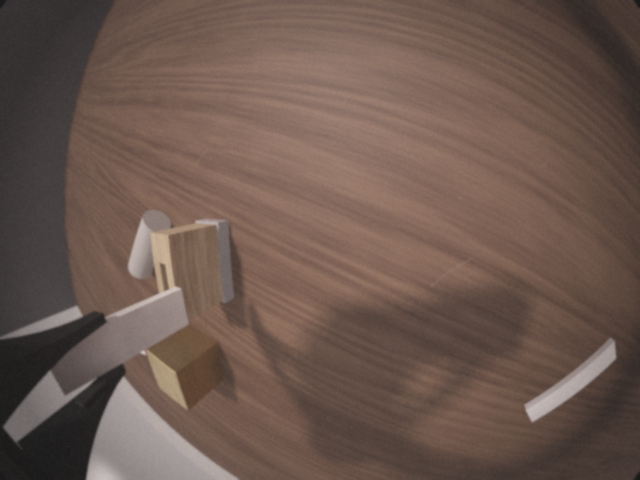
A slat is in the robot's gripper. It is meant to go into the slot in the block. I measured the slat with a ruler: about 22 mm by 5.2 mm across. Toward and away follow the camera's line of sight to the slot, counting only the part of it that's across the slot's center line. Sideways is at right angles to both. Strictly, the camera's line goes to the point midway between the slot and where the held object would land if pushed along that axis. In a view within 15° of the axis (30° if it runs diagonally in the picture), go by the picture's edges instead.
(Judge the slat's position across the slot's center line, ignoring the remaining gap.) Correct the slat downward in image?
No

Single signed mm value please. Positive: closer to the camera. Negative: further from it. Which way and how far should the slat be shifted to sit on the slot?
-8.5
